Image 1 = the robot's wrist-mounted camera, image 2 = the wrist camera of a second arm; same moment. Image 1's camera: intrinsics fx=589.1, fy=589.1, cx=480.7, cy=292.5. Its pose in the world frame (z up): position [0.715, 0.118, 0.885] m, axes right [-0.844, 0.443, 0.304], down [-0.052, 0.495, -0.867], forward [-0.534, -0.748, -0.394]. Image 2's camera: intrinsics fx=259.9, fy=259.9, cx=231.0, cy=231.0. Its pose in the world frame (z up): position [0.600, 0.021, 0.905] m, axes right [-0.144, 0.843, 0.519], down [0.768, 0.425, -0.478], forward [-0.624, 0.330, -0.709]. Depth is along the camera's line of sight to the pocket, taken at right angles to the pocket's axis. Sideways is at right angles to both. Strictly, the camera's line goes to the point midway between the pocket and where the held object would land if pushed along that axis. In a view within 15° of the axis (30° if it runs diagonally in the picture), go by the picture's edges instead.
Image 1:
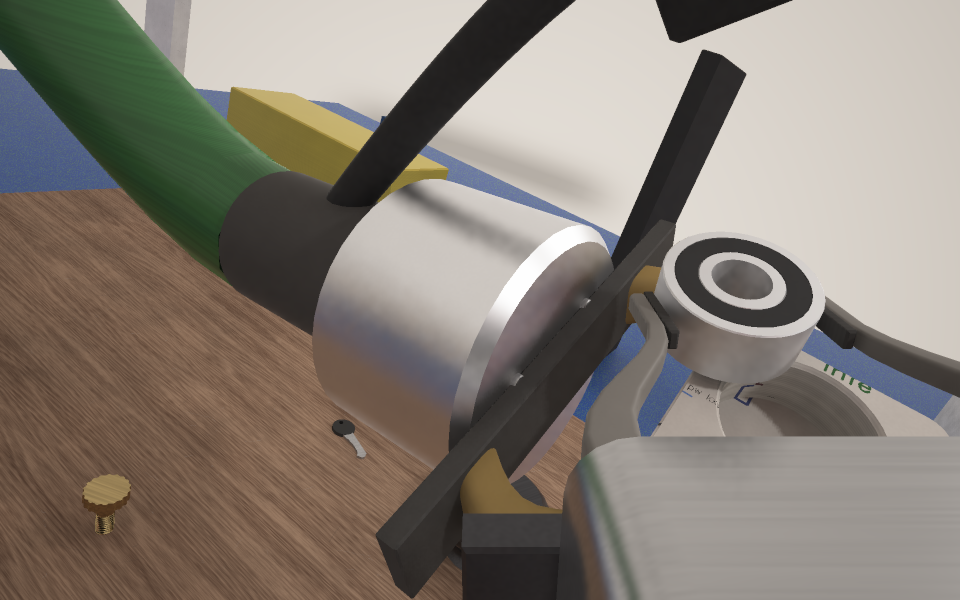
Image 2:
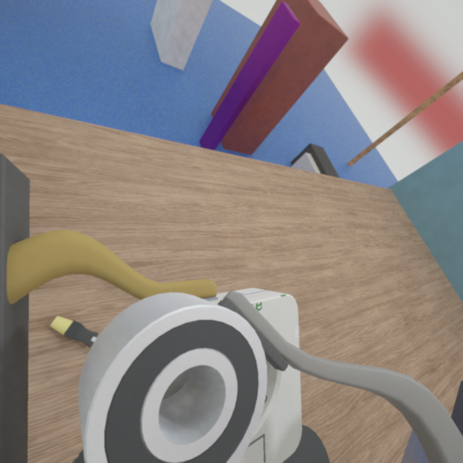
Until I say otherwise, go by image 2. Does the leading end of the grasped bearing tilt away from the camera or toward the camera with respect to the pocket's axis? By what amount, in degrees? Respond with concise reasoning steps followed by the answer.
Leading end at [165, 369]
10 mm back along its center line: [182, 389]
If it were straight, that would be at [187, 387]
The difference has a component of 2.6 px toward the camera
At about 3.99 px/mm, that's 2.6 / 3.99 = 0.7 mm
Its back end leans asin(0.7 / 10) = 4° that way, so its leading end points away from the camera
Final answer: Away, 4°
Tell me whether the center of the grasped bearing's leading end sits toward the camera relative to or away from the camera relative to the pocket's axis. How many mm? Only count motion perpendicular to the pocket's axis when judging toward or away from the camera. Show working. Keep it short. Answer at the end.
Image 2: leading end at [165, 369], pocket at [240, 381]
Image 1: leading end at [722, 325], pocket at [802, 427]
Let g be the gap along the axis, d the offset away from image 2's camera, and s the offset downward in image 2
s ≈ 7.6 mm
In image 2 it looks -16.2 mm out along the axis: 0.73 g + 0.68 d - 0.04 s = -16.2
In image 1 it looks 7.3 mm out along the axis: 0.69 g - 0.37 d - 0.63 s = 7.3
Solving: g = 3.2 mm, d = -26.8 mm
Final answer: Toward, 26.8 mm
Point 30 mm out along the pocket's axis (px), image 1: [881, 343]
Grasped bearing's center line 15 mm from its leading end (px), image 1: [741, 280]
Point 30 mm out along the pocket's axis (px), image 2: [334, 440]
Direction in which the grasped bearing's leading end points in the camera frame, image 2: [-0.55, 0.04, 0.84]
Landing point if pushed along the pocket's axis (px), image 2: [159, 364]
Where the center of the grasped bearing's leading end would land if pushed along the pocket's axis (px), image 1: [717, 334]
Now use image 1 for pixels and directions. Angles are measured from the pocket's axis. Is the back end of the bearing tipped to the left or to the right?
left
